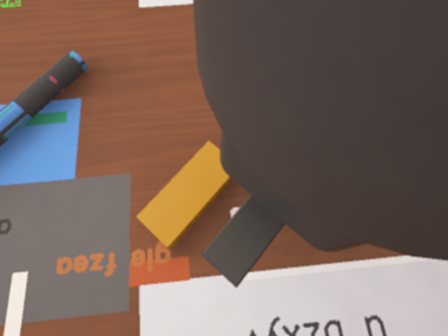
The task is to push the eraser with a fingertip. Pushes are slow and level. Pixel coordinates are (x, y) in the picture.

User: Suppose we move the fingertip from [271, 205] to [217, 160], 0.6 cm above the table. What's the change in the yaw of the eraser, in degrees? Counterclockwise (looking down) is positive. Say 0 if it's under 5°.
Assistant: 25
